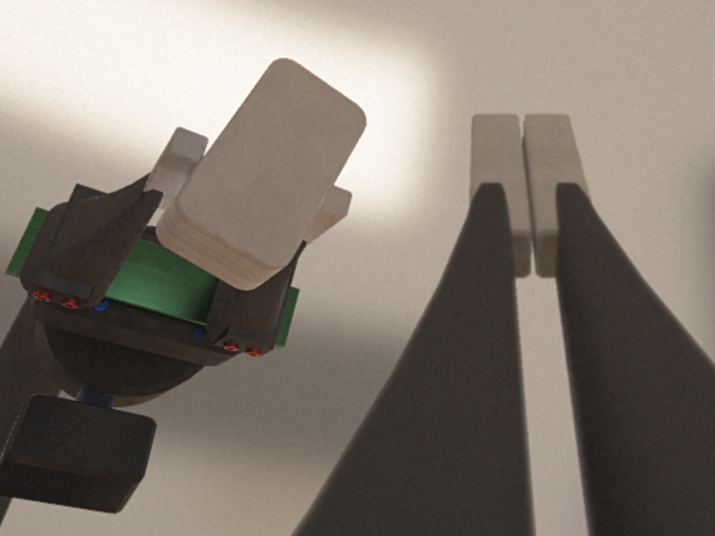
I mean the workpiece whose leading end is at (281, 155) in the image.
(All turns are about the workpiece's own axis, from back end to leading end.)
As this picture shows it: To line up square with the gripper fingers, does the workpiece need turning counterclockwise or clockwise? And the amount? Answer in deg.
Counterclockwise, 14°
